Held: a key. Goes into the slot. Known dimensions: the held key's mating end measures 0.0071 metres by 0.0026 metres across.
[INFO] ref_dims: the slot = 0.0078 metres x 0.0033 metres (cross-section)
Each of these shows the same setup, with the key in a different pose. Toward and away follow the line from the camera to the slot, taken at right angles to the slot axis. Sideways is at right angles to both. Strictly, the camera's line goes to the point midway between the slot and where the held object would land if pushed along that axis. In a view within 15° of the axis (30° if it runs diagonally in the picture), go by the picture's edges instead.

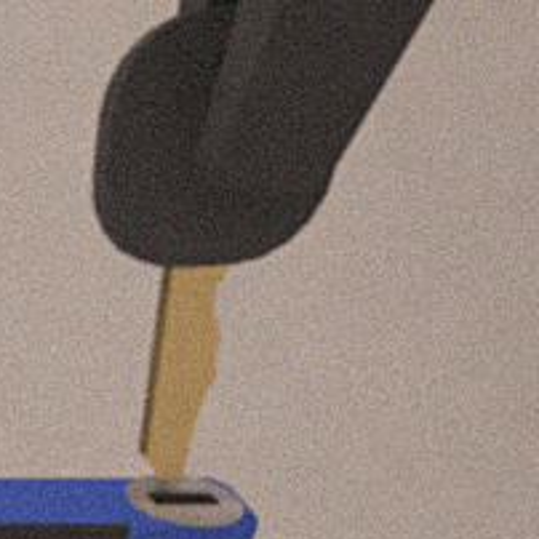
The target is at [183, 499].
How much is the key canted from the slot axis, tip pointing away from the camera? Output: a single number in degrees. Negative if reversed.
-7
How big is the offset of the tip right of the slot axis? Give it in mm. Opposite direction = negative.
-2.4
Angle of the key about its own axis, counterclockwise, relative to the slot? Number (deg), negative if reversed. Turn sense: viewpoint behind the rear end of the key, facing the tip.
3
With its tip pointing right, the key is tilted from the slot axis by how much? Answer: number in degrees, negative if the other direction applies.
7
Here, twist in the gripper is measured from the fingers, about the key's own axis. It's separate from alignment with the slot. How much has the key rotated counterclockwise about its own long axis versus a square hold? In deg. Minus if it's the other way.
3

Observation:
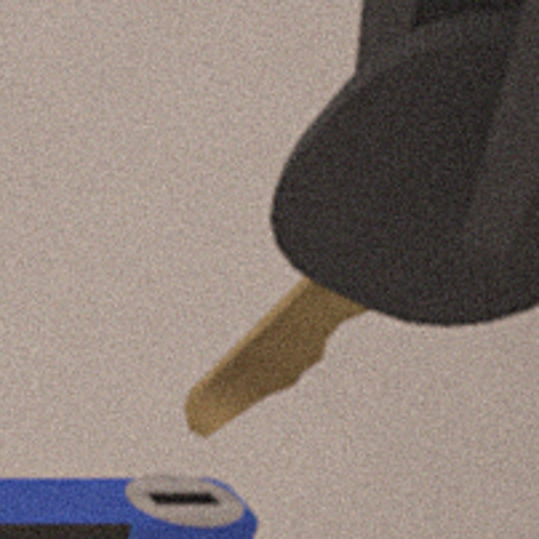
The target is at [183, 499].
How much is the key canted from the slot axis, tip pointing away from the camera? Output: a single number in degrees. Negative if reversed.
28
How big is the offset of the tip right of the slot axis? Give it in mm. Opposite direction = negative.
-0.6
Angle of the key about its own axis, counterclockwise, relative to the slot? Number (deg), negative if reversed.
-25
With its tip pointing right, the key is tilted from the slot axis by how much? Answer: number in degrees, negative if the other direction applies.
-21
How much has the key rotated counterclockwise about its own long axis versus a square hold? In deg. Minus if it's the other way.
-22

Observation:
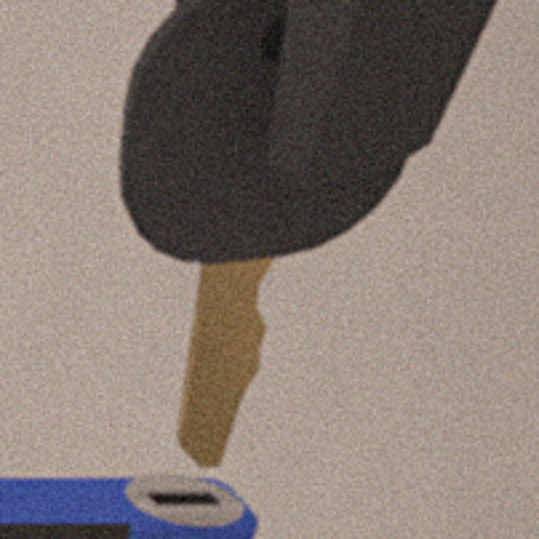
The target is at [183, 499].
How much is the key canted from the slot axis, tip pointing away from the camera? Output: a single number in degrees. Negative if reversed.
9
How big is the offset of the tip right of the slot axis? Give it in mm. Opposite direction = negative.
1.3
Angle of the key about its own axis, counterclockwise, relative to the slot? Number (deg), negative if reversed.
-9
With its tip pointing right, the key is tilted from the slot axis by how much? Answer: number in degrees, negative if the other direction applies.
6
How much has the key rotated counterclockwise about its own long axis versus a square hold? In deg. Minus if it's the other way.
-23

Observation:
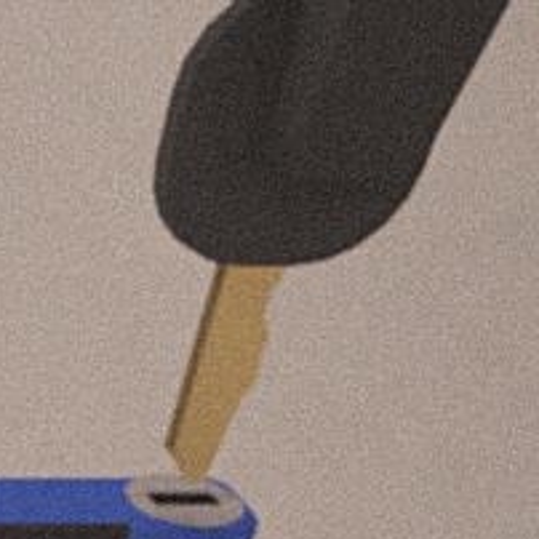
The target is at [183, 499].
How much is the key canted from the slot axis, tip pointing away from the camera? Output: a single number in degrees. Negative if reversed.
0
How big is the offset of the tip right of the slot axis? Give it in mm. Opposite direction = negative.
0.0
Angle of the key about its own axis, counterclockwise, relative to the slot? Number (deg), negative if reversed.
0
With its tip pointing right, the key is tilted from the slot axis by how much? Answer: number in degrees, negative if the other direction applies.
0
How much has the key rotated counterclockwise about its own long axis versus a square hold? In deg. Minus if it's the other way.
0

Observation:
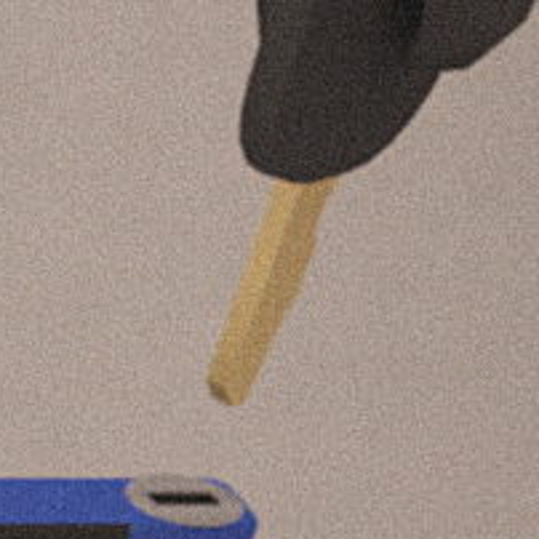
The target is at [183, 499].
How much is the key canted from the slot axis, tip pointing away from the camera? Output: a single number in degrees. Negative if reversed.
6
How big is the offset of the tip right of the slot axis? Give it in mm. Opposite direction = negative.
1.4
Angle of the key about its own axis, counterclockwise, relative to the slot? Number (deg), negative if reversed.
31
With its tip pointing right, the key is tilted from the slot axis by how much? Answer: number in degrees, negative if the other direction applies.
-3

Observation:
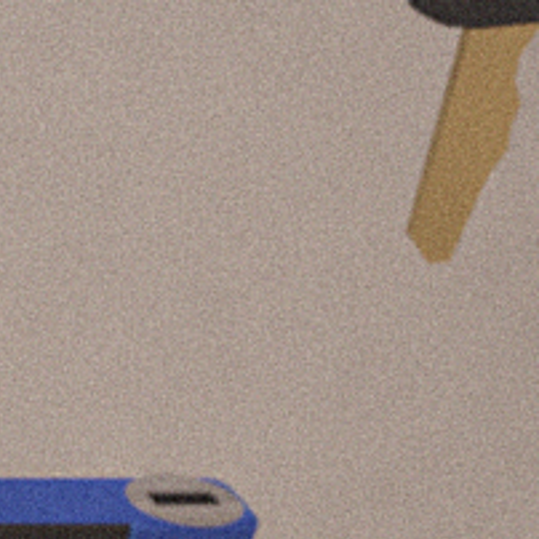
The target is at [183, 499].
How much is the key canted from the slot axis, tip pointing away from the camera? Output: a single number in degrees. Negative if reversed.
7
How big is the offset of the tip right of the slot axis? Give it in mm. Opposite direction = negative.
16.5
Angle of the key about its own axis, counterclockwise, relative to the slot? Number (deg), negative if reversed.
-14
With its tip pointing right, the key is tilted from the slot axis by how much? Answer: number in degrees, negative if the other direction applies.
5

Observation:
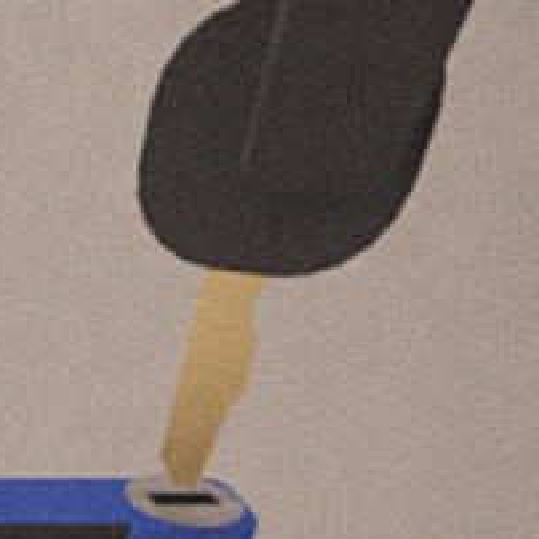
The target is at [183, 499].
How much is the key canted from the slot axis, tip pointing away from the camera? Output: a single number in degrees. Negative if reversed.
-1
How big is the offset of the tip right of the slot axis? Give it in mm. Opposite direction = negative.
-0.1
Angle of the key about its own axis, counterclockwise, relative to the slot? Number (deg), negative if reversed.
-34
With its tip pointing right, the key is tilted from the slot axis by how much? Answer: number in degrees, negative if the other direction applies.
2
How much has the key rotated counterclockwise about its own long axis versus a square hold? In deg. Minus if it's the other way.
-14

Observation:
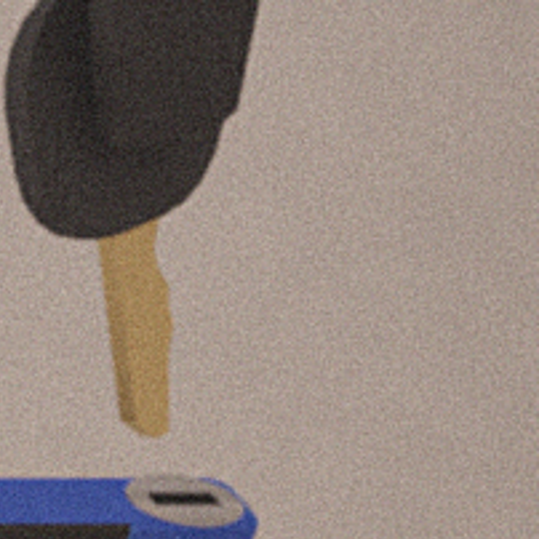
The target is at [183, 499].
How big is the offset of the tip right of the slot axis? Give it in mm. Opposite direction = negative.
-5.2
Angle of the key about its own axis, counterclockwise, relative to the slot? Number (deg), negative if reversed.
25
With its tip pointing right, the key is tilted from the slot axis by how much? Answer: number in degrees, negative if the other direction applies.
19
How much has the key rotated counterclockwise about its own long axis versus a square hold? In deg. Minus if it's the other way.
26
